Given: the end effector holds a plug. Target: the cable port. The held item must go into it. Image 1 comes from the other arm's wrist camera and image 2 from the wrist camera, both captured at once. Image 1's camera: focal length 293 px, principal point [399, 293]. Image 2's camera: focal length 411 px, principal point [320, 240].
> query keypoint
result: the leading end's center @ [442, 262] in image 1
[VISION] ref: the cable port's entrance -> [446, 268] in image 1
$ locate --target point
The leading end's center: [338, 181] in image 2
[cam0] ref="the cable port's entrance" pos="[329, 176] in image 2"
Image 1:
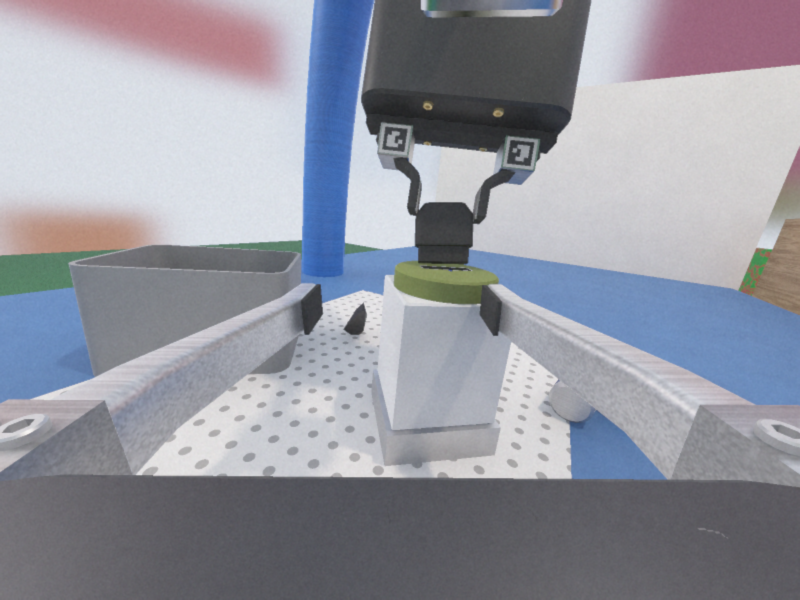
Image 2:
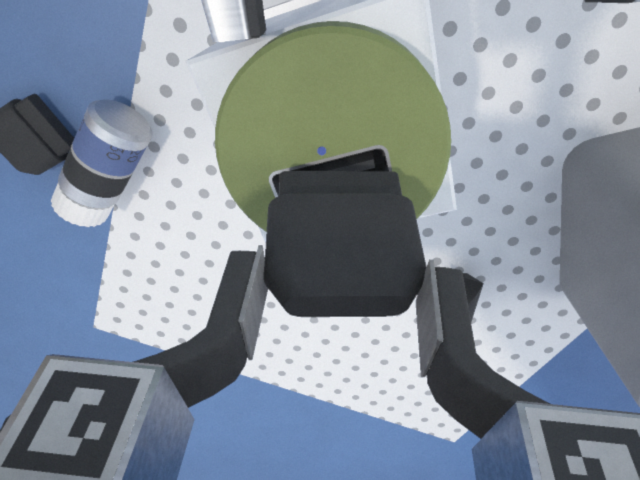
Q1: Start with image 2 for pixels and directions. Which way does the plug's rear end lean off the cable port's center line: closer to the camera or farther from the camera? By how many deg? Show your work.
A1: Leading end at [338, 181]
30 mm back along its center line: [346, 294]
If it were straight, that would be at [335, 257]
The difference has a component of 43.1 px farther from the camera
At about 4.3 px/mm, that's 43.1 / 4.3 = 10.0 mm
Its rear end leans asin(10.0 / 30) = 19° that way, so its leading end points closer to the camera
So: 19° farther
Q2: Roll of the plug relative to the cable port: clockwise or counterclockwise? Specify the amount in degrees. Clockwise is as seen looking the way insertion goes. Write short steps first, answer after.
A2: Across its leading end, its midline runs from [280, 181] to [396, 181]
Matched to the cable port, that would run from [283, 194] to [396, 168]
So it's rolled about 19° clockwise
So: 19° clockwise
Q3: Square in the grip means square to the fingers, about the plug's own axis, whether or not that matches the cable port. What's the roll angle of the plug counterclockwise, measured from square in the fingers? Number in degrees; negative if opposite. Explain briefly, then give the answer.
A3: Across its leading end, its midline runs from [280, 181] to [396, 181]
Square in the fingers, that would run from [280, 182] to [396, 180]
So it's rolled about 2° clockwise
So: -2
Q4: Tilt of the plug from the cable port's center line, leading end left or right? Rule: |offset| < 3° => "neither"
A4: Left
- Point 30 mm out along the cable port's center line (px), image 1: [453, 212]
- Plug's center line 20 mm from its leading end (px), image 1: [443, 227]
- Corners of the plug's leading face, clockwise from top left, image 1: [417, 261], [468, 262], [467, 264], [418, 263]
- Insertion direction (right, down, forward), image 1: [-0.09, 0.96, 0.27]
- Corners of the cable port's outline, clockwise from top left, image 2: [269, 175], [383, 146], [390, 176], [280, 202]
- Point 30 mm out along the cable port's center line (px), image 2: [323, 247]
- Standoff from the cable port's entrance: 2.8 mm
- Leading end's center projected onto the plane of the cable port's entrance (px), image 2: [338, 176]
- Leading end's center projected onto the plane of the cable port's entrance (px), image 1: [442, 267]
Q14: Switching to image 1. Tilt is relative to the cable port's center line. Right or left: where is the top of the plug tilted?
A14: left
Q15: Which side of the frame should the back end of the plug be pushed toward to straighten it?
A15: Right
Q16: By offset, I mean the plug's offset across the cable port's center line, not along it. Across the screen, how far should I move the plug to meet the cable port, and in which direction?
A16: 2.2 mm to the right
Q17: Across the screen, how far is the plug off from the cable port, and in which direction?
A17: 2.2 mm to the left
